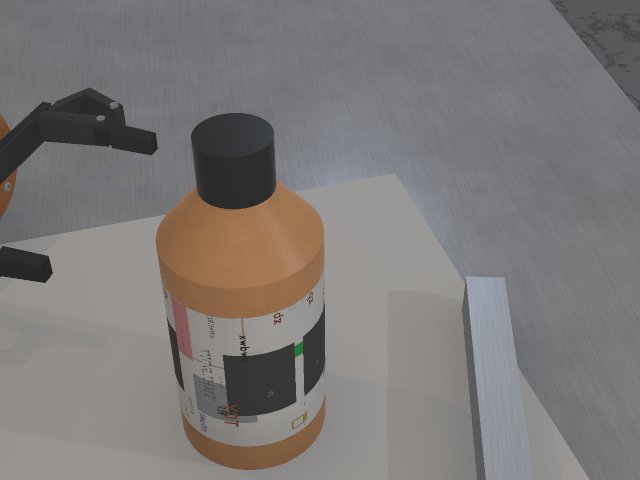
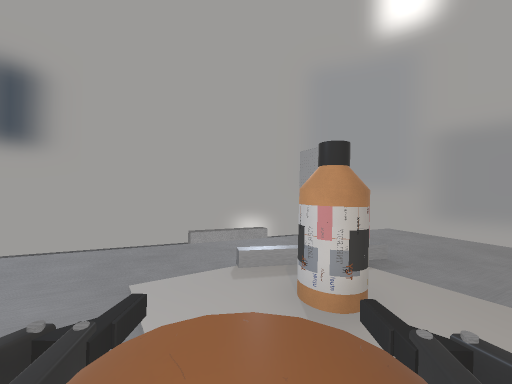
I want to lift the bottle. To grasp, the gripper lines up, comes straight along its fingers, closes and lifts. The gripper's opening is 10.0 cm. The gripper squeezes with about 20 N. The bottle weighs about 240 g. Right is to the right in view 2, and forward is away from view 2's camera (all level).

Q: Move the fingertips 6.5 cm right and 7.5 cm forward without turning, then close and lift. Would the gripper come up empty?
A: Yes.

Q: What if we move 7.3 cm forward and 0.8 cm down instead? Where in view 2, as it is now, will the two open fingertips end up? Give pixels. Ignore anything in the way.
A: (190, 269) and (317, 273)

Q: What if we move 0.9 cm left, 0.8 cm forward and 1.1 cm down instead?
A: (137, 317) and (335, 322)
